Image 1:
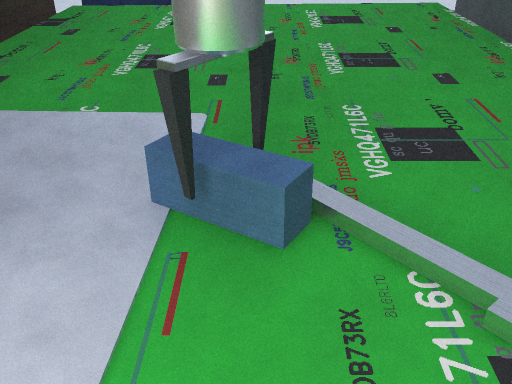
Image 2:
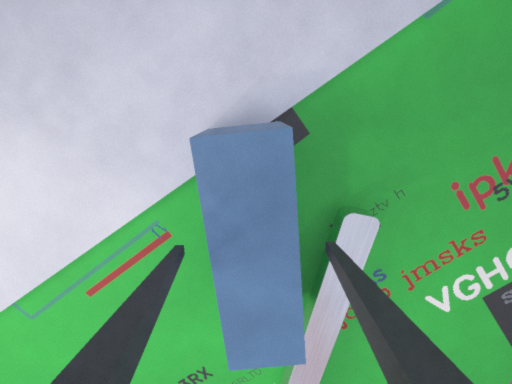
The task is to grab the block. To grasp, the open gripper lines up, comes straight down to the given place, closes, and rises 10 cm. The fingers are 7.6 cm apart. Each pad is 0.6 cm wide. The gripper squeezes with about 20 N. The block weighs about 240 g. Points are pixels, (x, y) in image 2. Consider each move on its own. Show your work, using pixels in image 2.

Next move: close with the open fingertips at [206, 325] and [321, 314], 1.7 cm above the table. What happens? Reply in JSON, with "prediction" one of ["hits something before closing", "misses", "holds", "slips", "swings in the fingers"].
Way in: clear.
The fingers overlap it by 3.3 cm from their tips.
Width at the pads: 4.1 cm
Once gripped, the pads press on it head-on.
Weight: about 240 g
Center of mass: [255, 242], 6.2 cm horizontally from the middle of where it's gripped
The pads can hold that.
Answer: {"prediction": "holds"}

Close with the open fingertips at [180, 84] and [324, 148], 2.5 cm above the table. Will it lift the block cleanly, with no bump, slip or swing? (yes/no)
Way in: clear.
The fingers overlap it by 2.5 cm from their tips.
They meet a corner or a slope.
That's too steep for friction to hold.
Answer: no

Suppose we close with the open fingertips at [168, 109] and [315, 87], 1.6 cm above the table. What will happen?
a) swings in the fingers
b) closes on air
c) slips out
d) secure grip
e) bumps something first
Way in: clear.
Between the pads: nothing. They close 1.0 cm to the side of it.
Answer: b
